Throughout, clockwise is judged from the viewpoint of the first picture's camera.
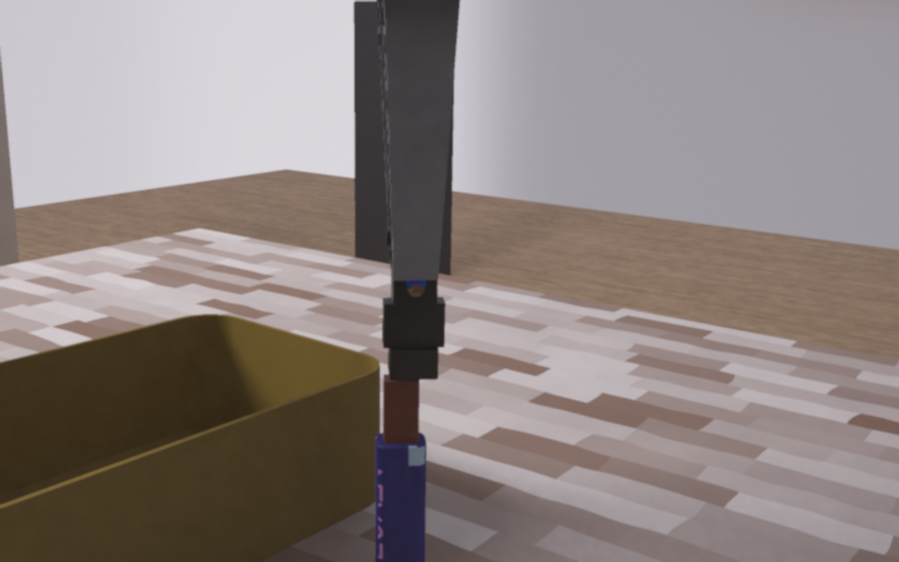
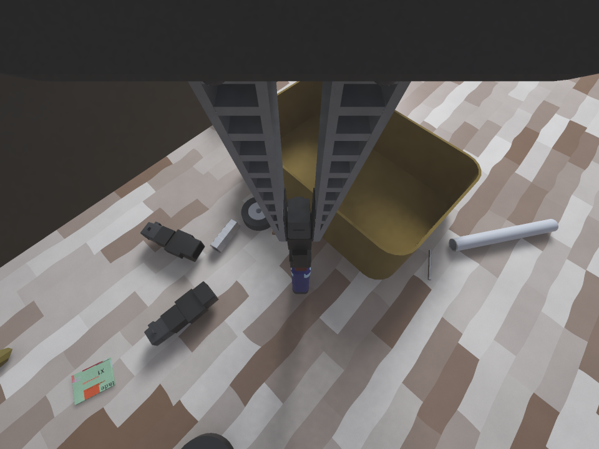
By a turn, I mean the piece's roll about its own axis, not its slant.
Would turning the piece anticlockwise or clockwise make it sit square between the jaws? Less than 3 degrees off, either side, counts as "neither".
neither
